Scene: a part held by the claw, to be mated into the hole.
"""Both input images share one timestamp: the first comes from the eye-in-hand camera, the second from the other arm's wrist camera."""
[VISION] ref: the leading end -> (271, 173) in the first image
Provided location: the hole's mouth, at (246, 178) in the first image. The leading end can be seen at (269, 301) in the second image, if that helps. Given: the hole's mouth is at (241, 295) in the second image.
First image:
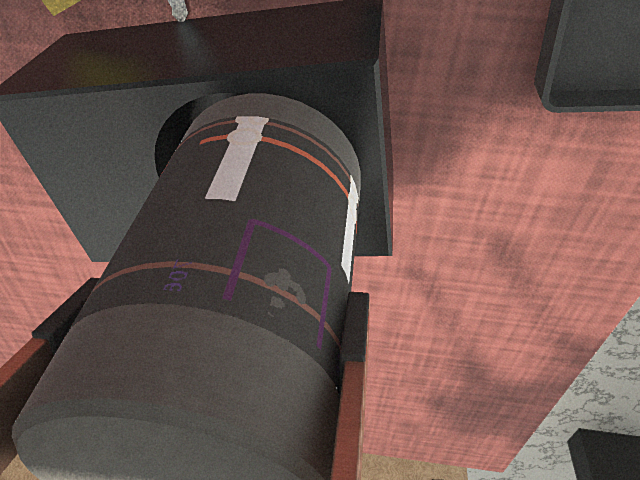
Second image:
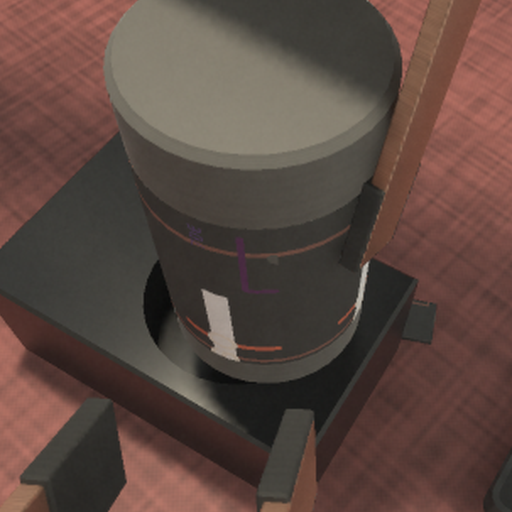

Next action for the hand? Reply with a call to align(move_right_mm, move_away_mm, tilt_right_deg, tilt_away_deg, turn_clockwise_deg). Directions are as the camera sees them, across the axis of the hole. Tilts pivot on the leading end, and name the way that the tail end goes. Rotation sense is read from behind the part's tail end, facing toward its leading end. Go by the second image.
align(-9.6, 4.2, 0, 0, 0)
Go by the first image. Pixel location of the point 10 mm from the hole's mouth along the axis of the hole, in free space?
(240, 195)
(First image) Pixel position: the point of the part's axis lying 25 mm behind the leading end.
(256, 219)
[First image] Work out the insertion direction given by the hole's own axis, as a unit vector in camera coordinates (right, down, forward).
[0.12, -0.67, 0.73]
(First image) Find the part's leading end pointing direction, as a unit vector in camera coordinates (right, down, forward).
[0.12, -0.67, 0.73]
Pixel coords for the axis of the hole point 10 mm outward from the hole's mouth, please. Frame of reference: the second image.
(239, 280)
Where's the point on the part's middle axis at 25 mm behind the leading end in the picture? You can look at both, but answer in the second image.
(267, 261)
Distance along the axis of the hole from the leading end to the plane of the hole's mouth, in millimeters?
1 mm
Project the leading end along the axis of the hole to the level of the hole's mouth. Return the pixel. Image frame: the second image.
(269, 302)
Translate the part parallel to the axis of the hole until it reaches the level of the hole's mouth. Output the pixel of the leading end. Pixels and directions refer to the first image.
(271, 171)
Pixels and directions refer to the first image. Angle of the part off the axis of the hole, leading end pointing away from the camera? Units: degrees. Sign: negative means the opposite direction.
0
